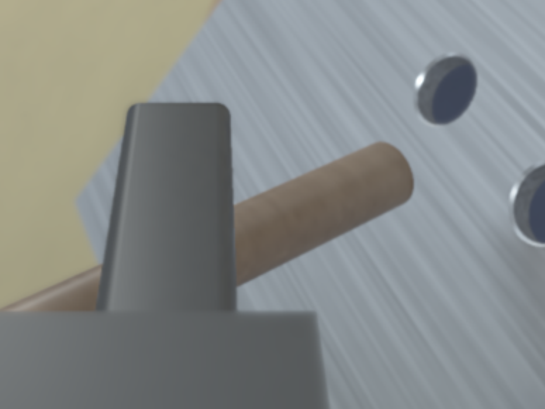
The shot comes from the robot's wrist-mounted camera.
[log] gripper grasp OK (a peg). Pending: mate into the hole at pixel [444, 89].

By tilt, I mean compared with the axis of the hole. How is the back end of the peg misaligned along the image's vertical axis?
Tilted down

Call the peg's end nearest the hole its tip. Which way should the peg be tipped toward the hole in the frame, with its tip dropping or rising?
dropping

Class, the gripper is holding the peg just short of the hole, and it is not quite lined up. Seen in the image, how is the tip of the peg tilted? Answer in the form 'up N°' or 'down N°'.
up 34°

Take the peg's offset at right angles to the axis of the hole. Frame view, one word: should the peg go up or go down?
up

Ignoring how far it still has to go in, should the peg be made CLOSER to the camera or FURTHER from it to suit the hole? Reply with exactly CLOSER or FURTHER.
FURTHER

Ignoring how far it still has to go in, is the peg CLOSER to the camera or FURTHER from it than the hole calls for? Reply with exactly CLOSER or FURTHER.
CLOSER
